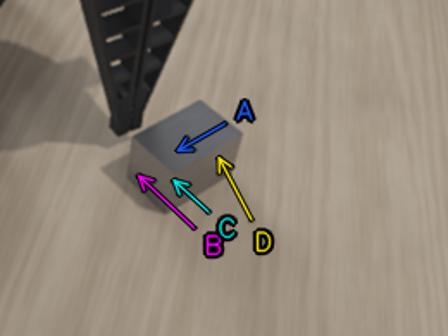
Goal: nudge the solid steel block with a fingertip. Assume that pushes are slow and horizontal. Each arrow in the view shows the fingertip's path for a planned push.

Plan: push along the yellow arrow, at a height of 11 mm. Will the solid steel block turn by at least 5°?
Yes
